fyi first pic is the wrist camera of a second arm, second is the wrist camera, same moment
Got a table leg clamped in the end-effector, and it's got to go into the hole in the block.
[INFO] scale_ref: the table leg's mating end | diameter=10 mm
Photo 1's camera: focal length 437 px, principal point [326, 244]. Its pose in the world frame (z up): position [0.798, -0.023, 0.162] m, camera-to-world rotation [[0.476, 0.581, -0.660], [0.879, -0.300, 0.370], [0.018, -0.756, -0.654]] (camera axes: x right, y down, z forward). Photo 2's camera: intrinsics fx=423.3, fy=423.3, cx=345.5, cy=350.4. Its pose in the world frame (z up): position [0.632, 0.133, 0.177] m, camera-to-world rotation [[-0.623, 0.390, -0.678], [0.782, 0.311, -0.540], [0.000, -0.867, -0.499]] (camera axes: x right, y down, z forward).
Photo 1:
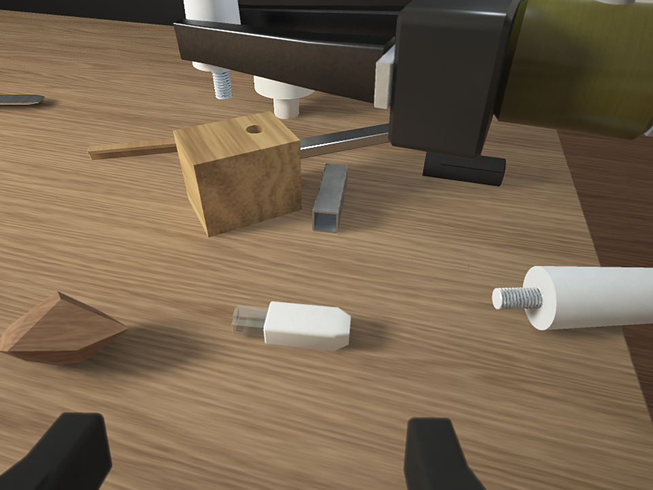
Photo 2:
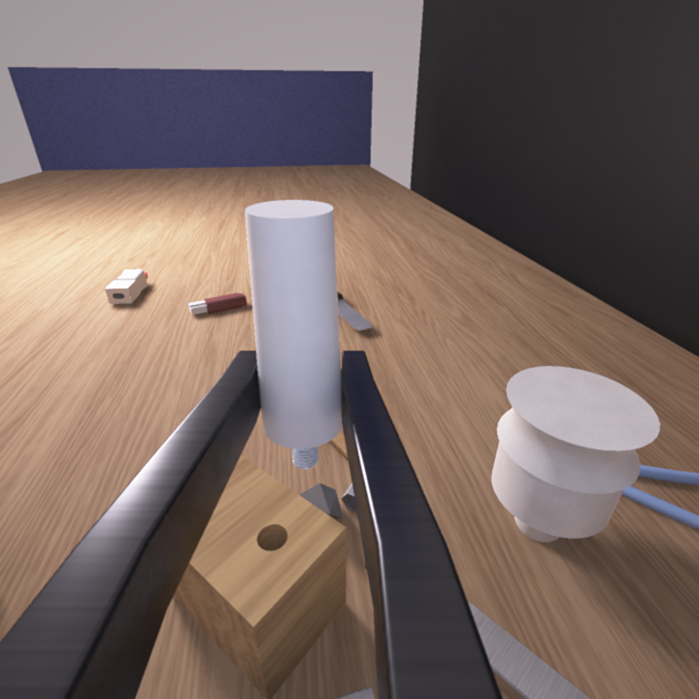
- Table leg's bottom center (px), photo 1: [224, 96]
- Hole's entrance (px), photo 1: [255, 129]
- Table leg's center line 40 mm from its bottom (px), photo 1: [214, 22]
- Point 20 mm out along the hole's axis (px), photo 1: [251, 95]
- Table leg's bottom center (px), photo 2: [305, 460]
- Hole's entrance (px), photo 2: [272, 537]
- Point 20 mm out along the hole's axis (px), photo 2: [266, 497]
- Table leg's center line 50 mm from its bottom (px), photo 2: [298, 347]
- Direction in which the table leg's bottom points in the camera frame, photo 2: [0.00, 0.87, 0.50]
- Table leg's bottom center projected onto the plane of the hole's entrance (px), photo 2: [307, 480]
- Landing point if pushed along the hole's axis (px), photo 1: [226, 114]

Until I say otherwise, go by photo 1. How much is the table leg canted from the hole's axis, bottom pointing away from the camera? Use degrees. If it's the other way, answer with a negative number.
0

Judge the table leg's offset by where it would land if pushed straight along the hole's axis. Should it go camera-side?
Yes.

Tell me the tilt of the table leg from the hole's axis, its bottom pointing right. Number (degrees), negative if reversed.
0

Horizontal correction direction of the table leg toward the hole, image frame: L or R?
R

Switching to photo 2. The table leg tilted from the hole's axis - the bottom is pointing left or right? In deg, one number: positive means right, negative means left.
0
